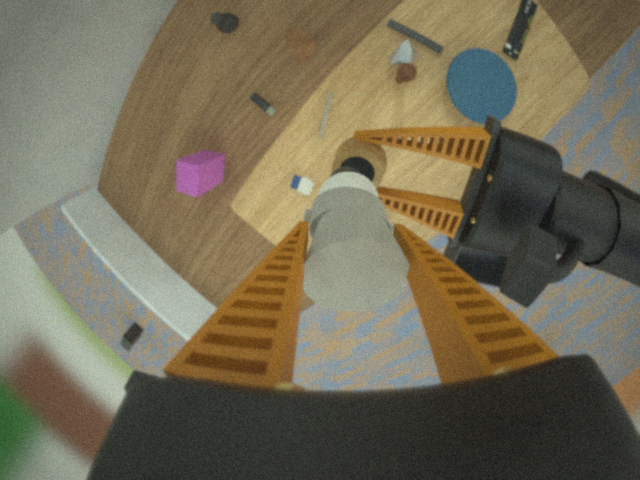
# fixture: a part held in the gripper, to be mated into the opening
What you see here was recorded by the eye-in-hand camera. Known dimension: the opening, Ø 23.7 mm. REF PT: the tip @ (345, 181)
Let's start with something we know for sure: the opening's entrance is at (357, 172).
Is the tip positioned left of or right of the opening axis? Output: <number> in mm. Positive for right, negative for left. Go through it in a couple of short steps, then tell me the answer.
Tip at (345, 181), opening at (357, 172)
Gap along the axis ≈ 13.6 mm
Pushed straight in, it lands at (349, 172)
Its miss has a component of 7.2 px left
Scale that way ≈ 1.51 px/mm
Offset = 7.2 / 1.51 = 4.8 mm
So: -4.8
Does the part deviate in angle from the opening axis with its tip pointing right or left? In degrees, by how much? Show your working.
Tip at (345, 181)
50 mm back along its center line: (351, 232)
If it were straight, that would be at (326, 230)
The difference has a component of 24.2 px right
At about 2.12 px/mm, that's 24.2 / 2.12 = 11.4 mm
Its tail end leans asin(11.4 / 50) = 13° that way, so its tip points left
So: left, 13°
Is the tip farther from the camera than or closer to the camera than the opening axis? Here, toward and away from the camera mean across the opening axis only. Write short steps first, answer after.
Tip at (345, 181), opening at (357, 172)
Gap along the axis ≈ 13.6 mm
Pushed straight in, it lands at (349, 172)
Its miss has a component of 2.2 px farther from the camera
Scale that way ≈ 1.33 px/mm
Offset = 2.2 / 1.33 = 1.7 mm
So: farther
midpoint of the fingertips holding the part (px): (351, 230)
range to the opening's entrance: 17.8 cm
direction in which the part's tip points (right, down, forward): [0.03, -0.66, 0.75]
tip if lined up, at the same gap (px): (353, 182)
